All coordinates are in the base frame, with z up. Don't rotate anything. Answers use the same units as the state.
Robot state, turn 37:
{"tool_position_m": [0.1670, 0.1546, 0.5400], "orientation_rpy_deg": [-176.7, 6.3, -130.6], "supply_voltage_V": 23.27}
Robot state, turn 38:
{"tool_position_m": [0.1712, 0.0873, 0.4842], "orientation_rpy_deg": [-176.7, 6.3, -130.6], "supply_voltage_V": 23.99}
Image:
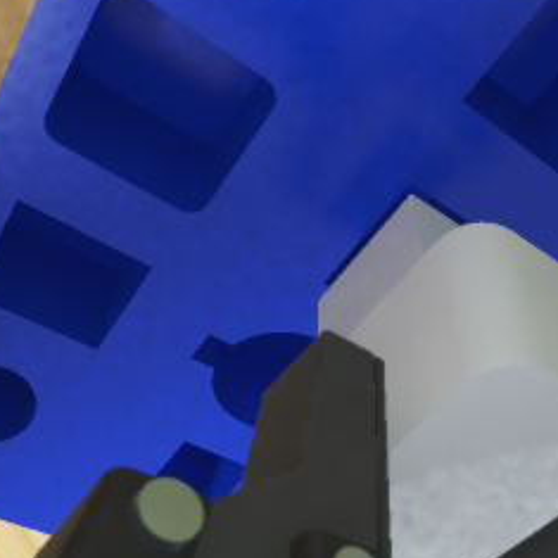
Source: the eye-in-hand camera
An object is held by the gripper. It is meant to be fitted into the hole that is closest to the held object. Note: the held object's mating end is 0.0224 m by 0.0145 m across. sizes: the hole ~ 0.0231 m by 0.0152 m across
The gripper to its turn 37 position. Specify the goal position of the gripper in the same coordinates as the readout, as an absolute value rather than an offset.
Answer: [0.1670, 0.1546, 0.5400]

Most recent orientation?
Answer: [-176.7, 6.3, -130.6]
